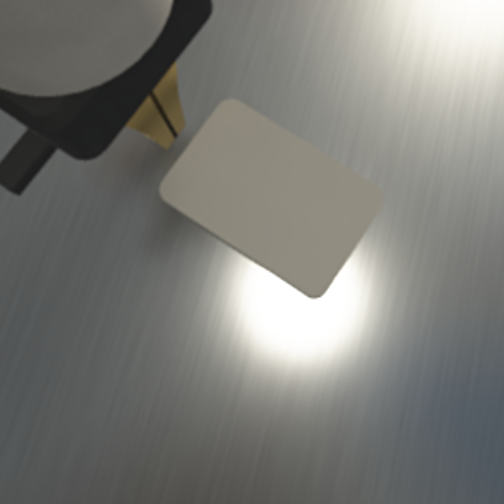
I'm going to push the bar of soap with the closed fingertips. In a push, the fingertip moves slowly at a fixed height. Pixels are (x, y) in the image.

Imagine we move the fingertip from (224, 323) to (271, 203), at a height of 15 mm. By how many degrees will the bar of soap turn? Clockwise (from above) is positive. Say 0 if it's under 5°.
0
